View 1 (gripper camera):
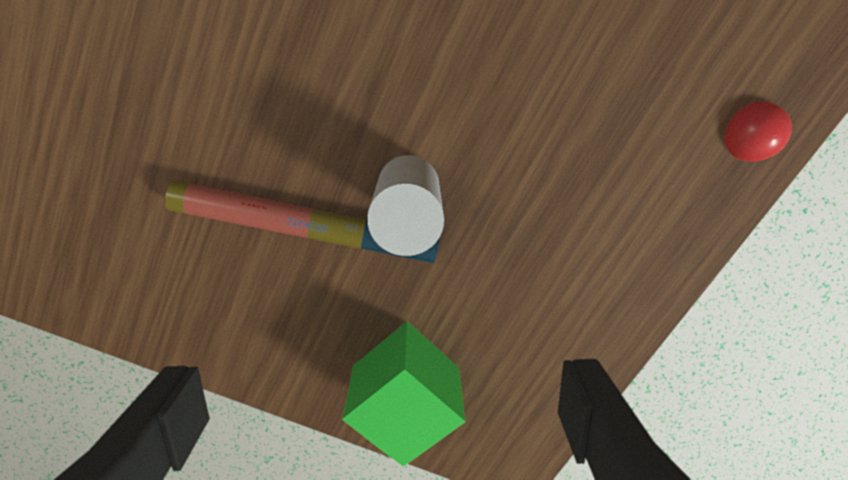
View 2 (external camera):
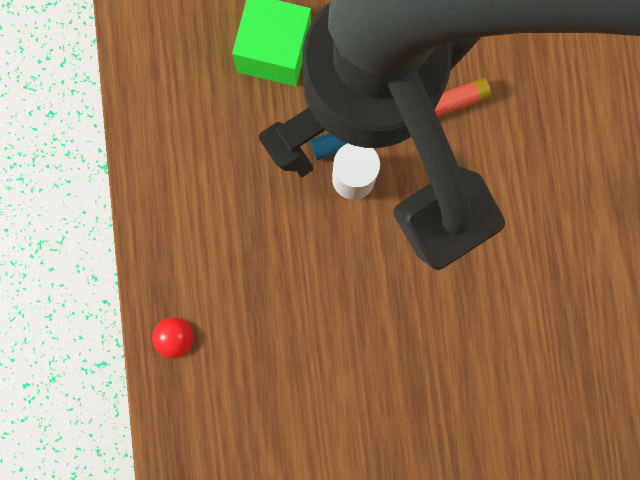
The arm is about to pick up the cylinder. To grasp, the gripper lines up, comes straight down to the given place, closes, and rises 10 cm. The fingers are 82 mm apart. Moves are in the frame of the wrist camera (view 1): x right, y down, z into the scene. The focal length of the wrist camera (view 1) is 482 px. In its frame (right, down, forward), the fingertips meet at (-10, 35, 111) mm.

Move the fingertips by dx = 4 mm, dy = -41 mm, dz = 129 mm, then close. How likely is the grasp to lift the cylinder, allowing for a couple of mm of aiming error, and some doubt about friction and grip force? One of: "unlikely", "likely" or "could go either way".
could go either way

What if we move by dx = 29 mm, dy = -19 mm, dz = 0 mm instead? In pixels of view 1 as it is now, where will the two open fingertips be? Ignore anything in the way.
(332, 308) and (687, 302)

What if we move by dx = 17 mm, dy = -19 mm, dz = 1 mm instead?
(278, 309) and (629, 303)

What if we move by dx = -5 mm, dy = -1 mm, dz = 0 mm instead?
(183, 387) and (538, 381)

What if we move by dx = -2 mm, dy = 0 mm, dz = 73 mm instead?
(285, 332) and (500, 328)

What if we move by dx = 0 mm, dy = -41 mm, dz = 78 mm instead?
(295, 225) and (503, 221)

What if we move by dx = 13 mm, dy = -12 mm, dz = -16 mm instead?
(234, 358) and (648, 351)
